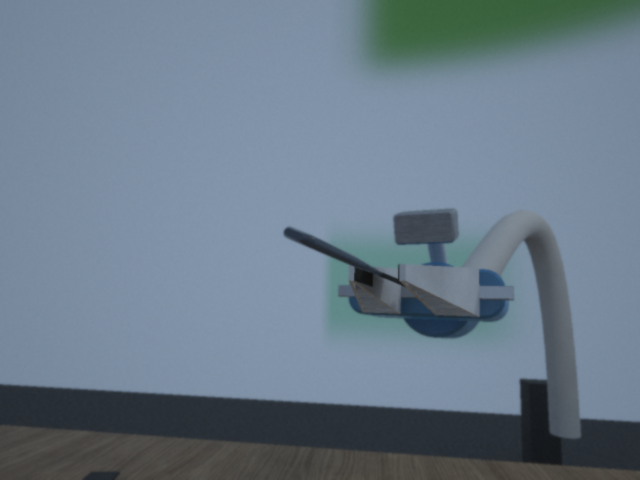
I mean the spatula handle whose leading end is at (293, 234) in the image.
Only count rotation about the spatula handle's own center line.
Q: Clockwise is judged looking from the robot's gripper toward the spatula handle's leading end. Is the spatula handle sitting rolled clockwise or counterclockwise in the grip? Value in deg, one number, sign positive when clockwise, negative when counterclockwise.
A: -22
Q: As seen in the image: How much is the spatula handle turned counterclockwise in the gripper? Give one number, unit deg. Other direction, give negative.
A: -22
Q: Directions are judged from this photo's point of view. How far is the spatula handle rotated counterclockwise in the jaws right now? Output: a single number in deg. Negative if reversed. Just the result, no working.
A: -22
